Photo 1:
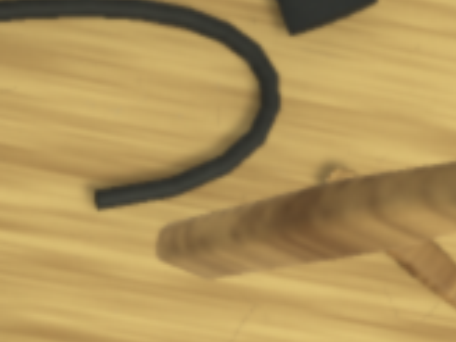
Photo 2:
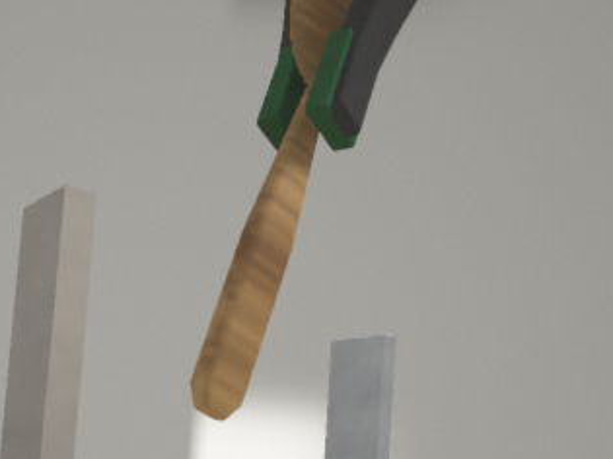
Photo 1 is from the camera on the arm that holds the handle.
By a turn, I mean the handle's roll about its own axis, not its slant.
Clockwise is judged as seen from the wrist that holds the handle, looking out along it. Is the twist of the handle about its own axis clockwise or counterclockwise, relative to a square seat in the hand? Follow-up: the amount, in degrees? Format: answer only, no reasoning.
clockwise, 16°
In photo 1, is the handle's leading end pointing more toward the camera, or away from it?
away
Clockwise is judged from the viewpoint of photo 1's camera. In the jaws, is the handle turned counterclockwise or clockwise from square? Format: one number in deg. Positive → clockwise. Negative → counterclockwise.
16
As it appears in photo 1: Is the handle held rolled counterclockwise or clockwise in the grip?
clockwise
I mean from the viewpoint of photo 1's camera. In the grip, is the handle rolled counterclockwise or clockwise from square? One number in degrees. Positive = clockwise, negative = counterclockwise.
16
